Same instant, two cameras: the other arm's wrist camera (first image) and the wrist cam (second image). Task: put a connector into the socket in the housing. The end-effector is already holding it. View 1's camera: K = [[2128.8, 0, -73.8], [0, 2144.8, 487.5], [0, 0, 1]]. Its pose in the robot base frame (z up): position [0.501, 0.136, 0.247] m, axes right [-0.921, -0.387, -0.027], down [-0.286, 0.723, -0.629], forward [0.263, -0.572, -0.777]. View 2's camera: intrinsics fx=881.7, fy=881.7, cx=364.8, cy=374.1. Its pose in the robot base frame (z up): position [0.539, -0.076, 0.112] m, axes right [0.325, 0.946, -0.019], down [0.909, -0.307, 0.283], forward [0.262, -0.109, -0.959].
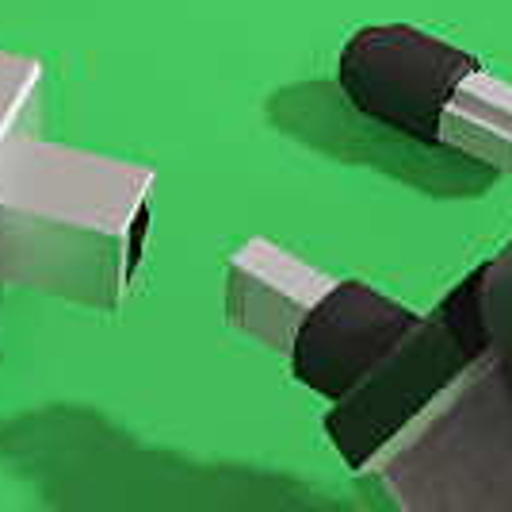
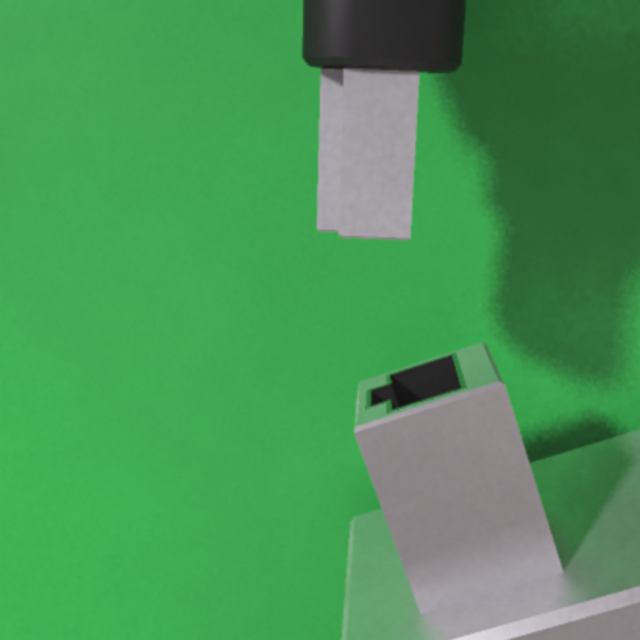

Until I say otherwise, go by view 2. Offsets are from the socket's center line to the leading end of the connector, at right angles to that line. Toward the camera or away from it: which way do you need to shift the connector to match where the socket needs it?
Toward

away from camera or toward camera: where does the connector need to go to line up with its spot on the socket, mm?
toward camera, 1.1 mm

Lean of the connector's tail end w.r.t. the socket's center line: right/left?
Right

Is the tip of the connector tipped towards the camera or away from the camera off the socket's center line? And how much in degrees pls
2.1 degrees away

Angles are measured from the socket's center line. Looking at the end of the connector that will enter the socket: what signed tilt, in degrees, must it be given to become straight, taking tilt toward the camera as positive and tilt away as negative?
2.1°

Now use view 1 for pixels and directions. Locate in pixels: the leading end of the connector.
(239, 276)

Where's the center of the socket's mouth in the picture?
(135, 242)

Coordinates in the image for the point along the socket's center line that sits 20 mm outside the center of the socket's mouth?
(266, 277)

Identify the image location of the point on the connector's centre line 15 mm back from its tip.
(322, 326)

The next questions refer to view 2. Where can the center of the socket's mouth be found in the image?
(423, 381)

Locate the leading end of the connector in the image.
(374, 230)

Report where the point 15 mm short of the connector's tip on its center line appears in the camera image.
(381, 69)

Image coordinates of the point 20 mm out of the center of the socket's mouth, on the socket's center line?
(359, 192)

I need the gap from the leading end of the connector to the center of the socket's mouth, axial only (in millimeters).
16.0

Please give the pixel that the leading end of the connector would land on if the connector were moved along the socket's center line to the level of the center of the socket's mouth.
(424, 377)

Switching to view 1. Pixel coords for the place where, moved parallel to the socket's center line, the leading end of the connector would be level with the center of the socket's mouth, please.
(134, 248)
